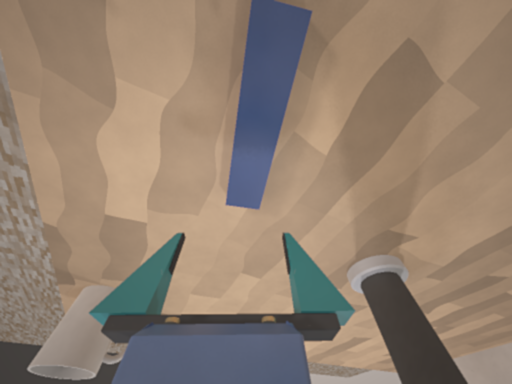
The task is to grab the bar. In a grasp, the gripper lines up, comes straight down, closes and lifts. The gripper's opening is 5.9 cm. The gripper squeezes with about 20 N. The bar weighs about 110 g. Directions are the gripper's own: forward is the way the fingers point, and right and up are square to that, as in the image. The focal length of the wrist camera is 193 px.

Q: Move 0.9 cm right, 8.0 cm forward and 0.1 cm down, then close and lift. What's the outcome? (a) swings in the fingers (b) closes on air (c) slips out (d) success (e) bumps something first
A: b
